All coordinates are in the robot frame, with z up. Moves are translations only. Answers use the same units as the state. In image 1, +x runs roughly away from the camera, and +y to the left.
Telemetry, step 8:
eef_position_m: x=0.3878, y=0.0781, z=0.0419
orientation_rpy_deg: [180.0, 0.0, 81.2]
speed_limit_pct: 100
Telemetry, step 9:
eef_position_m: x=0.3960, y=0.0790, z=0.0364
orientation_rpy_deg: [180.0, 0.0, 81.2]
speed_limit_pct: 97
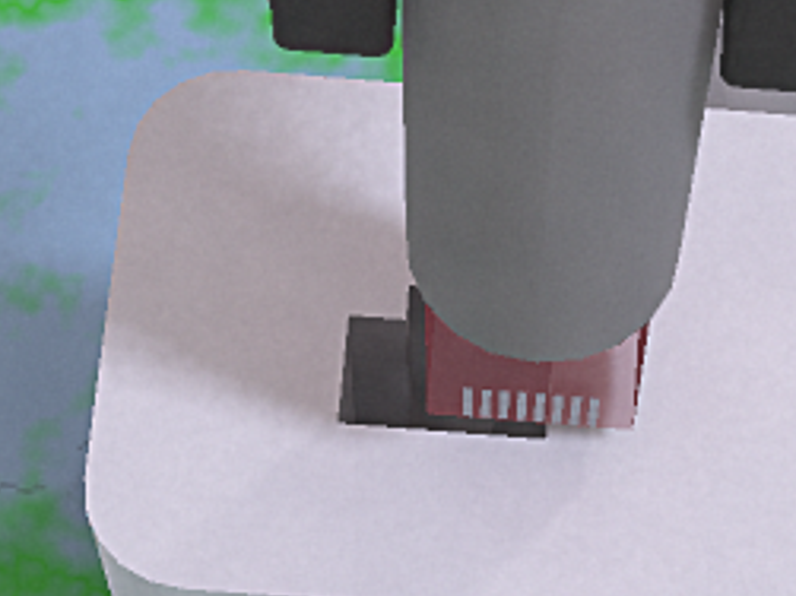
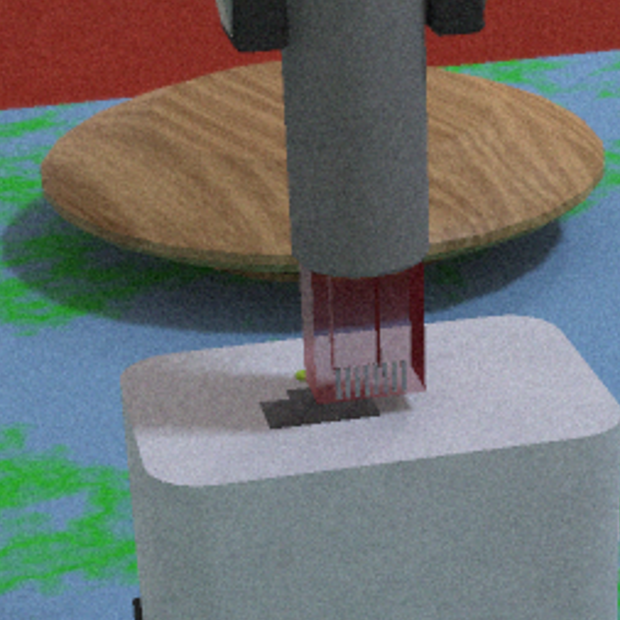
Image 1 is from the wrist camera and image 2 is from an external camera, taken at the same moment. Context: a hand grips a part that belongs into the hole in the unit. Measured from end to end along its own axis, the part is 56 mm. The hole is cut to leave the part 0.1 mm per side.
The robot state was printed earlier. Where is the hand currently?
x=0.3960, y=0.0790, z=0.0364

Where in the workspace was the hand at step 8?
x=0.3878, y=0.0781, z=0.0419

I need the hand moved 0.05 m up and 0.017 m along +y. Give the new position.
x=0.3960, y=0.0960, z=0.0864

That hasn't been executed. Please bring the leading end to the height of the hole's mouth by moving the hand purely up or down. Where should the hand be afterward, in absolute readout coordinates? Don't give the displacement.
x=0.3960, y=0.0790, z=0.0344
